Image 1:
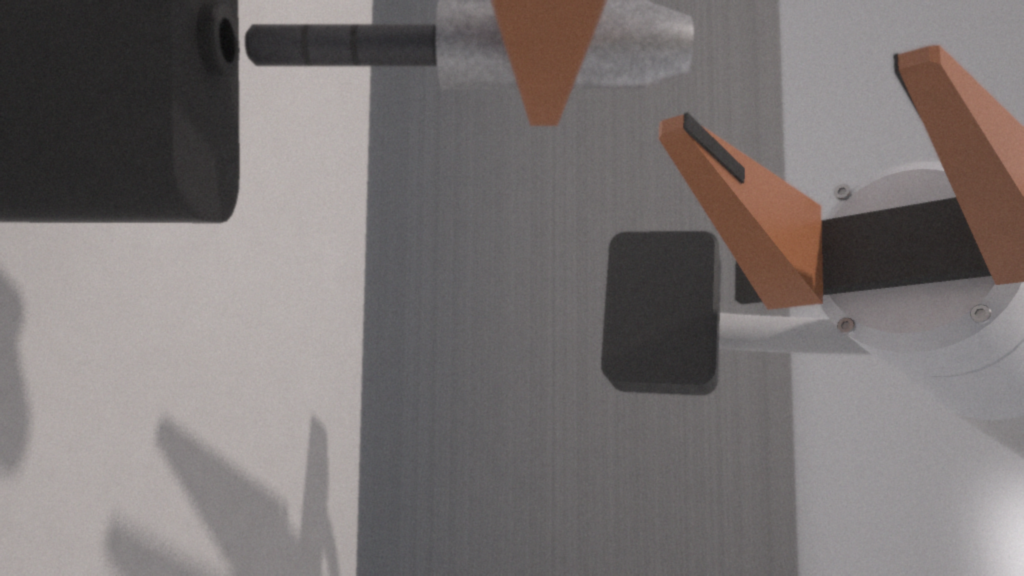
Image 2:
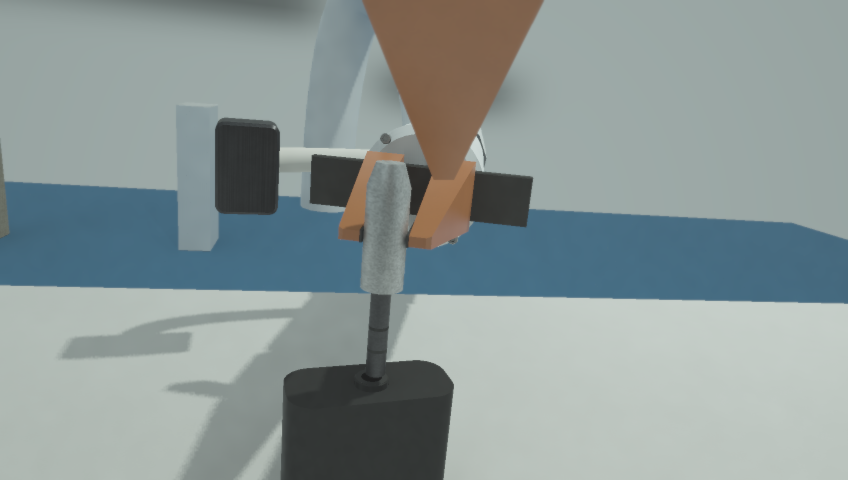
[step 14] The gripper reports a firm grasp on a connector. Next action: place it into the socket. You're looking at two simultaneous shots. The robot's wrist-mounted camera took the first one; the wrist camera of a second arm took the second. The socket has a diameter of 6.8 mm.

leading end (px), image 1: [249, 45]
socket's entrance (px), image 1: [227, 40]
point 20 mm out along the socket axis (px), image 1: [358, 40]
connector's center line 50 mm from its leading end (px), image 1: [569, 45]
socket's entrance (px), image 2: [371, 376]
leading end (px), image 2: [375, 375]
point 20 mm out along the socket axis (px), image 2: [375, 320]
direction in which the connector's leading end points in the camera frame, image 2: [-0.09, 0.96, 0.25]
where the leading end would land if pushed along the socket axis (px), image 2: [374, 381]
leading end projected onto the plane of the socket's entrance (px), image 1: [234, 45]
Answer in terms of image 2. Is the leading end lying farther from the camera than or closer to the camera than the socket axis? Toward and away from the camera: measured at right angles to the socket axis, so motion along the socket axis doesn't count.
closer
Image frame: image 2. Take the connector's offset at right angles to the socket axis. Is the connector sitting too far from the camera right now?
No
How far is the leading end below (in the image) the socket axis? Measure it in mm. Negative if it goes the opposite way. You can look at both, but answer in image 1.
+0.7
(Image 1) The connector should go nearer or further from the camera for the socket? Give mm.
Nearer, 3.2 mm.
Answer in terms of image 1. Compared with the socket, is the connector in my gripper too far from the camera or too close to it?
It's too far from the camera.
